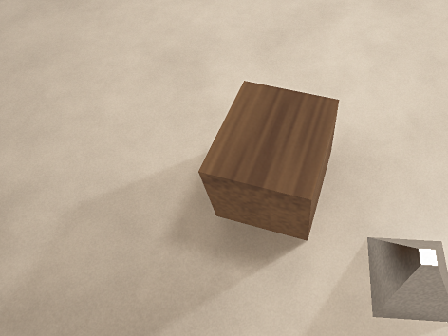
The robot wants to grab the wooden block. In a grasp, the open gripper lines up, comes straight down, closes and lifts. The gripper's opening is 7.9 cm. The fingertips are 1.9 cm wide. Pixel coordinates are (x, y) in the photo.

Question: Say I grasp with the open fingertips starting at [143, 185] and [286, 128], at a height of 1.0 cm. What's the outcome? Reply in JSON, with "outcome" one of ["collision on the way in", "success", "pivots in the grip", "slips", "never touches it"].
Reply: {"outcome": "collision on the way in"}
